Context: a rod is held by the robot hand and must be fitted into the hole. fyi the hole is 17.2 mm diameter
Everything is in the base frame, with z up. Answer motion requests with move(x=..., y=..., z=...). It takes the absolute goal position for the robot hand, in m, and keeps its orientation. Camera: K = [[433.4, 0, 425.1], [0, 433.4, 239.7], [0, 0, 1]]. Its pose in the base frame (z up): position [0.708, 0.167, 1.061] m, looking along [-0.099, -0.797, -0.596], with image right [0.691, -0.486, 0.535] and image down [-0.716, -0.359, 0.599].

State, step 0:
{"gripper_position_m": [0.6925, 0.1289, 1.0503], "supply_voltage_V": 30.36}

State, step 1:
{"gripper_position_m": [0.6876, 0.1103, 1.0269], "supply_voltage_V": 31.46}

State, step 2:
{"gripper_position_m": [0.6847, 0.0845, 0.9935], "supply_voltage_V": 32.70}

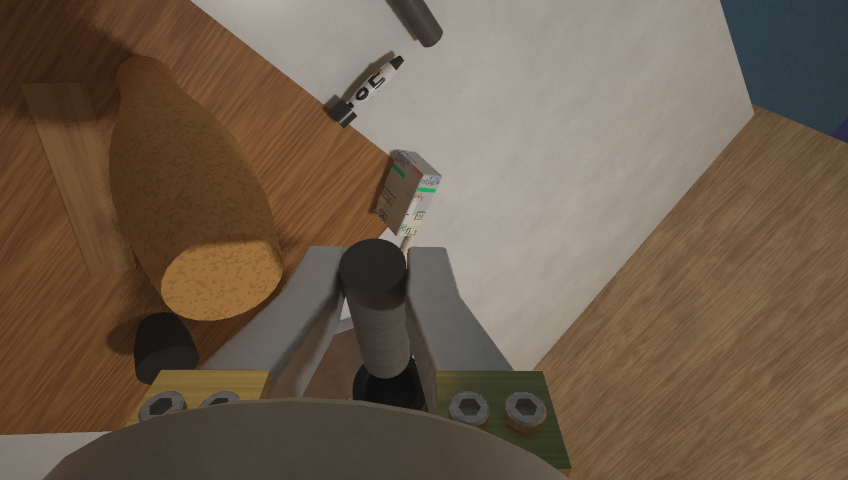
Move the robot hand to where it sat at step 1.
move(x=0.6876, y=0.1103, z=1.0269)
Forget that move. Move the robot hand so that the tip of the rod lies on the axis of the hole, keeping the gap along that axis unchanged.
move(x=0.6834, y=0.0849, z=0.9963)
